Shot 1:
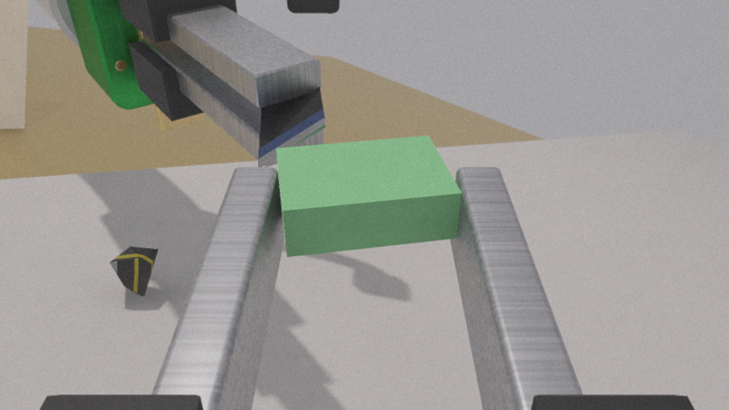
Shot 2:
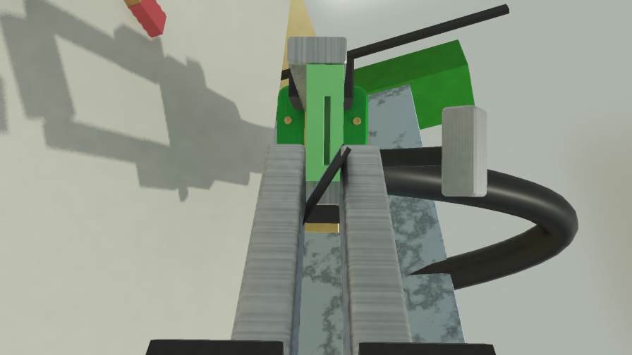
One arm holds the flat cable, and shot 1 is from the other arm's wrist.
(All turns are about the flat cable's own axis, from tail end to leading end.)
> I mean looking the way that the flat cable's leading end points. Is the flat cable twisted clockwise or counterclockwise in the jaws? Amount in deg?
clockwise, 32 deg
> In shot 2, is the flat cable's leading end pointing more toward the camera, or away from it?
away
